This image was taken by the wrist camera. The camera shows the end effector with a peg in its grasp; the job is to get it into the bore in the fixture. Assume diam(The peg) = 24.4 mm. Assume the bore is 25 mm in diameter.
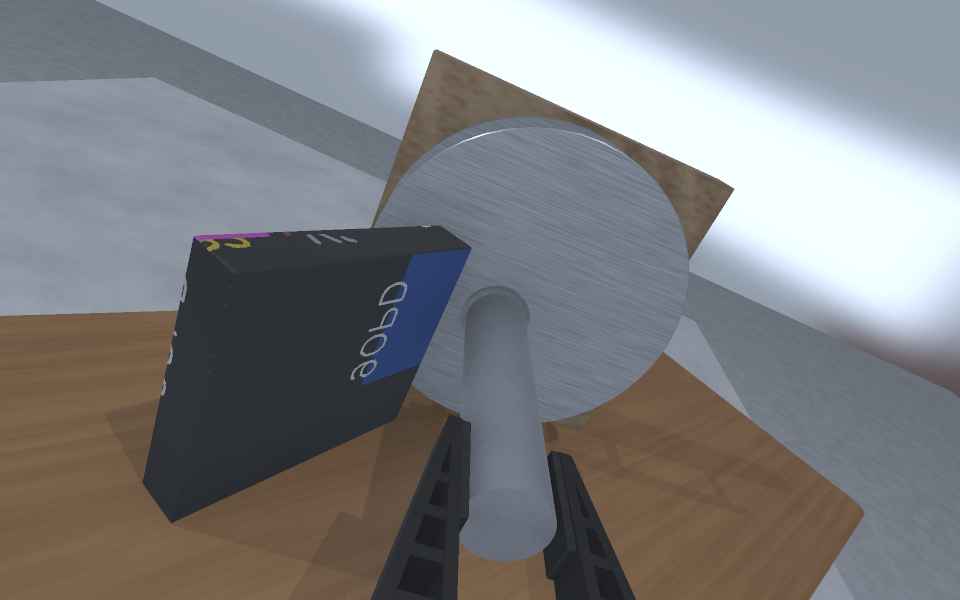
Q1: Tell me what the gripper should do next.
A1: It's lined up and straight, so guide it straight in.
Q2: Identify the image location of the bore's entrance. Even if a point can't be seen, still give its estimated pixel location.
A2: [495, 317]
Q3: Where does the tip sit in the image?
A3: [495, 320]
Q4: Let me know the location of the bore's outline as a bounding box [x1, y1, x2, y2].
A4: [465, 290, 525, 343]
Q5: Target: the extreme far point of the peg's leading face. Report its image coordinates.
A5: [496, 346]
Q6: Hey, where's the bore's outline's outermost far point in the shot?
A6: [496, 343]
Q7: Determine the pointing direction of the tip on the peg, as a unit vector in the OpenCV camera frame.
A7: [0.00, -0.44, 0.90]
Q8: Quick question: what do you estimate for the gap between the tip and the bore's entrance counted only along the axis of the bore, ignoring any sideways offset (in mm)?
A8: 2.7
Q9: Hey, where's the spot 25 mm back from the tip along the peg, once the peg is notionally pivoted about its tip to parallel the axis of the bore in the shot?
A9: [496, 352]
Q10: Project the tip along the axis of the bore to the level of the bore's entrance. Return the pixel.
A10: [495, 317]
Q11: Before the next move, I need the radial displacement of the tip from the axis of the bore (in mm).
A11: 0.0
